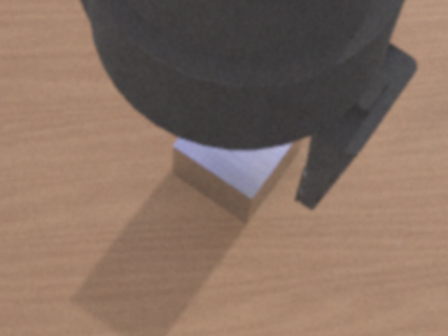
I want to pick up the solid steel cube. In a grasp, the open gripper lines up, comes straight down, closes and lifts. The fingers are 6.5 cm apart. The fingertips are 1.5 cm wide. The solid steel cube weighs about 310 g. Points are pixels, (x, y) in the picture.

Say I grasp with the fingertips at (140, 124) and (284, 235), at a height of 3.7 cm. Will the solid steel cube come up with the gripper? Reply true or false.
false
